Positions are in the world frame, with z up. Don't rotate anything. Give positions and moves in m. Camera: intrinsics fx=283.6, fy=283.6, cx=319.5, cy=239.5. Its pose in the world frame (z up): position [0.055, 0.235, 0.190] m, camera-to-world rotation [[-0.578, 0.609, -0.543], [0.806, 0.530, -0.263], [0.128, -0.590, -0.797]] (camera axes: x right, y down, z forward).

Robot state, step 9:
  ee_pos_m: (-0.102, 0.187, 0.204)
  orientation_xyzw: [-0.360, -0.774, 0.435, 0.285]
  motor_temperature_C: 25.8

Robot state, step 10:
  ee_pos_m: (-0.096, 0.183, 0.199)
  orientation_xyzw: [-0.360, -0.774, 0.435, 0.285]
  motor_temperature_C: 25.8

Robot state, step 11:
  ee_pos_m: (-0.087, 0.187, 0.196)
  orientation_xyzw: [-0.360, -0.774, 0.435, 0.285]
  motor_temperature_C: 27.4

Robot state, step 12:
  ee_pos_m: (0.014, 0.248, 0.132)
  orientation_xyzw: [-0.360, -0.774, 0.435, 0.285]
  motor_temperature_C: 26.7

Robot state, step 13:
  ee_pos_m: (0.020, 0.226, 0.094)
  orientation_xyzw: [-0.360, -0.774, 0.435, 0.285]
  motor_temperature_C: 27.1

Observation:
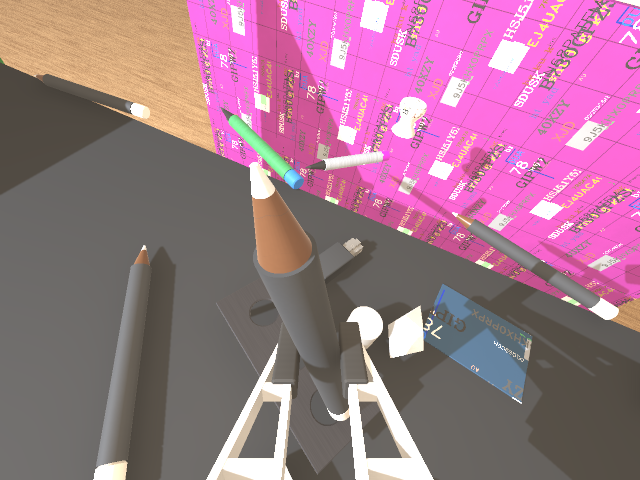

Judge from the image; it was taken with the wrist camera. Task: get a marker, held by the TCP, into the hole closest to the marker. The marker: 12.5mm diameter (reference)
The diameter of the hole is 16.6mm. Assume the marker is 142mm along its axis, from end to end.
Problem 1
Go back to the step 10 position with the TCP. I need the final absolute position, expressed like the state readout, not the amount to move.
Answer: (-0.096, 0.183, 0.199)

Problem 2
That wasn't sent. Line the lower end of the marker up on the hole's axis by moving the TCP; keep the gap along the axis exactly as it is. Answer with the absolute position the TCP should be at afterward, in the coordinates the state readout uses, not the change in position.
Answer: (0.023, 0.220, 0.094)
